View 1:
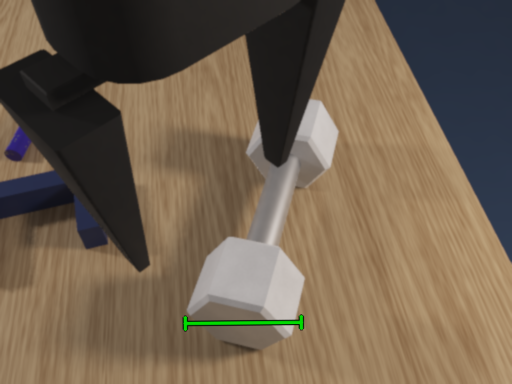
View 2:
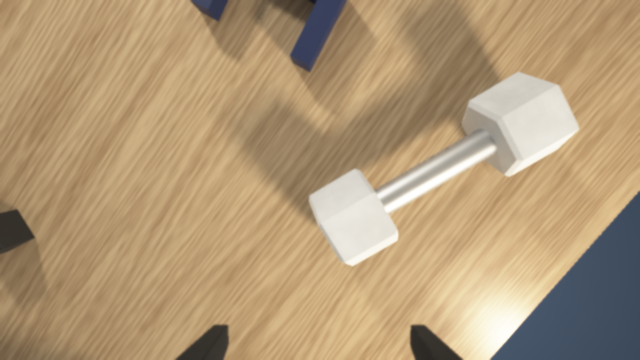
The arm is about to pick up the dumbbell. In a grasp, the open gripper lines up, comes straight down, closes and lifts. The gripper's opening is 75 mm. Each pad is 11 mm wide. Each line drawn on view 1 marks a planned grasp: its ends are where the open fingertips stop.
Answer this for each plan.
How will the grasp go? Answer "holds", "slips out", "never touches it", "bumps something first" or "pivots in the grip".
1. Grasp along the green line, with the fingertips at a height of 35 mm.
slips out
